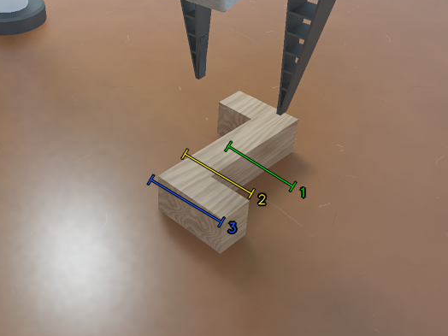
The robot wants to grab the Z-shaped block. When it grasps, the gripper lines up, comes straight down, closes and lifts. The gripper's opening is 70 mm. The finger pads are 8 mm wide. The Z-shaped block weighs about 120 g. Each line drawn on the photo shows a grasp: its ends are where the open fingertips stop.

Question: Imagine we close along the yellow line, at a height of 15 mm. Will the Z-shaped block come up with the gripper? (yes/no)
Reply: yes
